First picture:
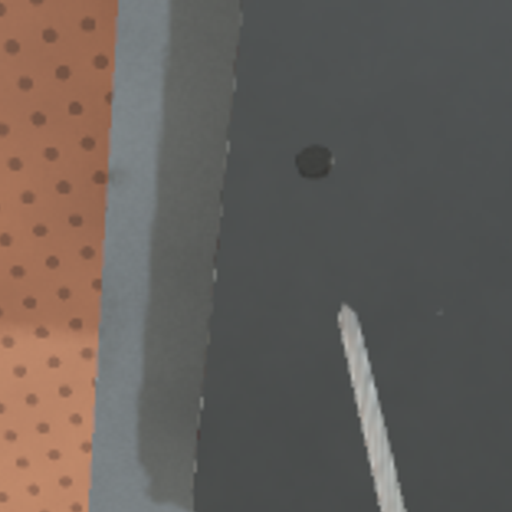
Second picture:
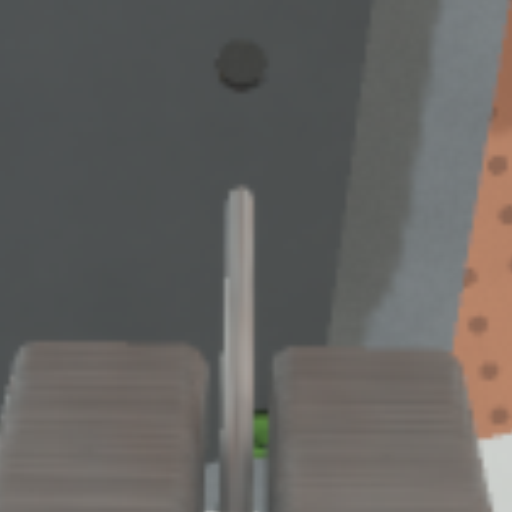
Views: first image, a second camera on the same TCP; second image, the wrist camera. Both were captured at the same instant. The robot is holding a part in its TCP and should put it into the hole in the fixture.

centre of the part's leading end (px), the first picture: [344, 304]
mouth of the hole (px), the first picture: [314, 163]
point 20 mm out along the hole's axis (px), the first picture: [330, 229]
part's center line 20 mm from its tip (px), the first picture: [368, 406]
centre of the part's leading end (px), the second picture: [240, 187]
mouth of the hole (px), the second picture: [241, 66]
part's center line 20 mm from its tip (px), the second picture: [239, 287]
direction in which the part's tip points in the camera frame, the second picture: [0.03, -0.49, 0.87]
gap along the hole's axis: 36 mm
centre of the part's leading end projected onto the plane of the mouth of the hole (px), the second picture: [243, 53]
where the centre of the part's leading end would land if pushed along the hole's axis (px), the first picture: [313, 171]
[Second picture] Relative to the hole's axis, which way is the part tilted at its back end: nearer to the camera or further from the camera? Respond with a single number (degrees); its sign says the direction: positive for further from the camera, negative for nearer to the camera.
0
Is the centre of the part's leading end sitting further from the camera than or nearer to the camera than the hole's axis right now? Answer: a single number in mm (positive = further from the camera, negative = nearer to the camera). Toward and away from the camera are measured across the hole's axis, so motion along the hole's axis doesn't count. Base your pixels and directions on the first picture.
1
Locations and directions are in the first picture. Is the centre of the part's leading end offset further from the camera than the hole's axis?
yes
